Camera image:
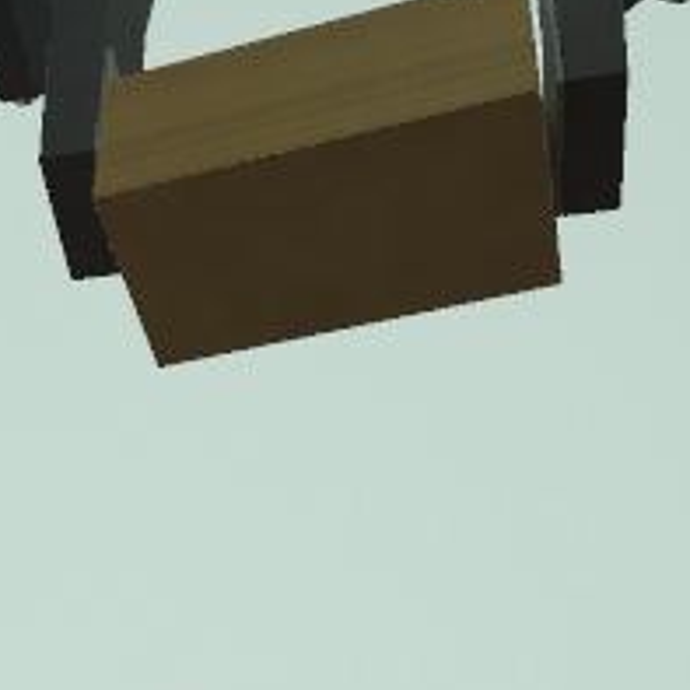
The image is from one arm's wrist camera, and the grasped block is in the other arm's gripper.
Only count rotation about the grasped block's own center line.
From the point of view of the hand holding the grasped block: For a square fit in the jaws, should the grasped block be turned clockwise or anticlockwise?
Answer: Anticlockwise
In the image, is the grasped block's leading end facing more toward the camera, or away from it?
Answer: Toward
